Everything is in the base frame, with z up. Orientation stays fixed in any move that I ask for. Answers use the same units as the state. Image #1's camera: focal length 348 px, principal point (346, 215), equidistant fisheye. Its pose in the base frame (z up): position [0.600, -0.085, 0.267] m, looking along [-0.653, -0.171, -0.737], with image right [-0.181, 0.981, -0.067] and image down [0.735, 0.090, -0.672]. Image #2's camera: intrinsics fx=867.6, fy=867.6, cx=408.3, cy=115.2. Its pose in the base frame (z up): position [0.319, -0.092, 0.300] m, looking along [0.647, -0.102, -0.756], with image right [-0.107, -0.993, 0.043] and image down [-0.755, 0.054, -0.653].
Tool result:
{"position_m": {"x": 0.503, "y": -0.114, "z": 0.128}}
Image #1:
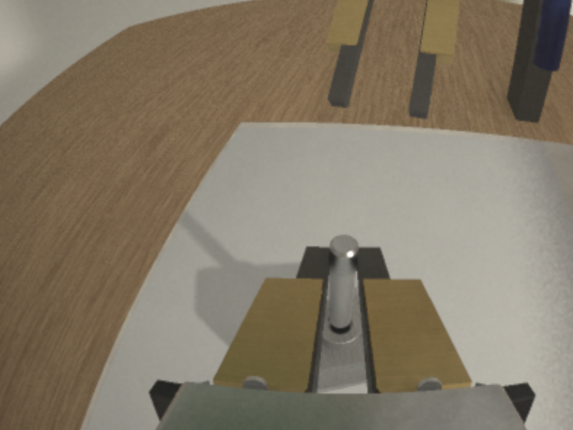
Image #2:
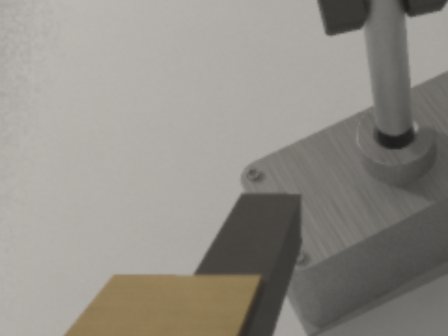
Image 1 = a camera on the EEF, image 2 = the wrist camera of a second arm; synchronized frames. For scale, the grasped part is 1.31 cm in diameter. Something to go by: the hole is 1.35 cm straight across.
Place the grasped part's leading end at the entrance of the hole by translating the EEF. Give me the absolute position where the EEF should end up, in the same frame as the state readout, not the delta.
{"x": 0.503, "y": -0.115, "z": 0.122}
